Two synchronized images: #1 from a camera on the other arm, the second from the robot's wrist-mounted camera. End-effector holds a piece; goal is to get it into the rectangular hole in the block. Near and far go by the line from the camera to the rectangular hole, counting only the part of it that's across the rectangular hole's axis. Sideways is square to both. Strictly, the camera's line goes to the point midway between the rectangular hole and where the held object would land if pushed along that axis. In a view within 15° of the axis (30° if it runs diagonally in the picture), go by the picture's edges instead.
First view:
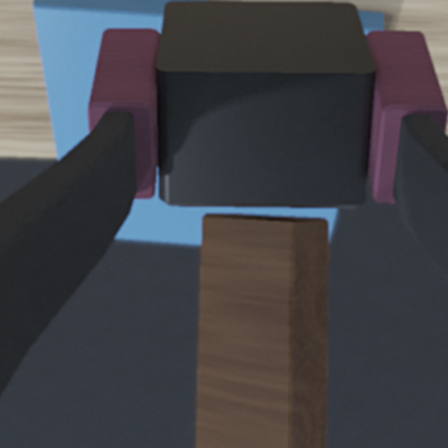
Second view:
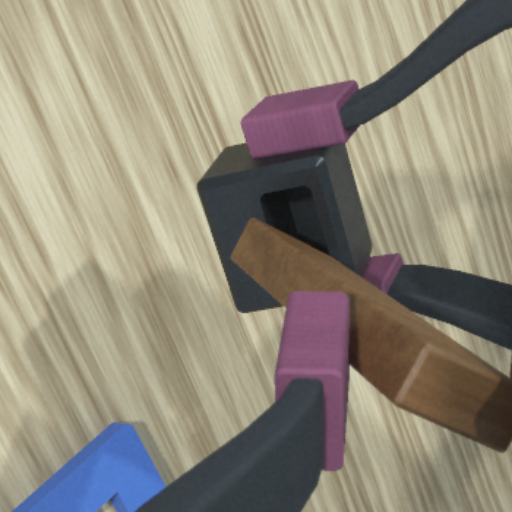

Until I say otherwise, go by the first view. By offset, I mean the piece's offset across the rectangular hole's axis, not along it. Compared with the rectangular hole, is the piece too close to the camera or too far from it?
Too far
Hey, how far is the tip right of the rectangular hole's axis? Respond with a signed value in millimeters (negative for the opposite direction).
0.5
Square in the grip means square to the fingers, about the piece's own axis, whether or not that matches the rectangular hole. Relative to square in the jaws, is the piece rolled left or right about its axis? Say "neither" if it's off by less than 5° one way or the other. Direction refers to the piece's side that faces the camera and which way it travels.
Right
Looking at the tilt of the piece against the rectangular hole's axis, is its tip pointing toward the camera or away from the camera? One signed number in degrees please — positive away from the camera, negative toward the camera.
31
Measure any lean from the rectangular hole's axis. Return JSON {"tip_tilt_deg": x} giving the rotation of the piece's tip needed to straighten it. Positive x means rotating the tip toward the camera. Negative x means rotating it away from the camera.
{"tip_tilt_deg": 31}
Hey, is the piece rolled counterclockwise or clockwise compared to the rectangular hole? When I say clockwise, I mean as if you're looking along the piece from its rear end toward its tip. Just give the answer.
Counterclockwise
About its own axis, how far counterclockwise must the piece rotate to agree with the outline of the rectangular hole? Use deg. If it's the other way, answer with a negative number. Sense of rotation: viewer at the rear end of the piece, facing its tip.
-44
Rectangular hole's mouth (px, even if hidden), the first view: (261, 181)
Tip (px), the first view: (264, 215)
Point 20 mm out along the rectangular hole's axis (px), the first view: (259, 285)
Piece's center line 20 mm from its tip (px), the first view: (261, 340)
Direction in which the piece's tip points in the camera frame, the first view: [0.03, -0.99, 0.13]
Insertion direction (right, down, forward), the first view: [0.00, -0.92, -0.40]
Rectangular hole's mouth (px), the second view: (297, 238)
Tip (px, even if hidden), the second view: (281, 257)
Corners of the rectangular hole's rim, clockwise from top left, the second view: (258, 194), (309, 184), (336, 280), (286, 289)
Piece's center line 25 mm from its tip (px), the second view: (323, 290)
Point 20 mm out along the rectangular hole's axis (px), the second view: (278, 278)
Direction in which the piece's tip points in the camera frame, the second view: [-0.35, -0.29, 0.89]
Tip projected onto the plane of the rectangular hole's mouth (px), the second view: (288, 242)
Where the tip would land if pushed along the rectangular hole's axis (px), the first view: (265, 174)
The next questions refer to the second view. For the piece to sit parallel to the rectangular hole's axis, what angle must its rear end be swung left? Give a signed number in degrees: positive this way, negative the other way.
23
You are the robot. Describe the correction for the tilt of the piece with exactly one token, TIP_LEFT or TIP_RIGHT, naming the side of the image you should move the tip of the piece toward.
TIP_RIGHT
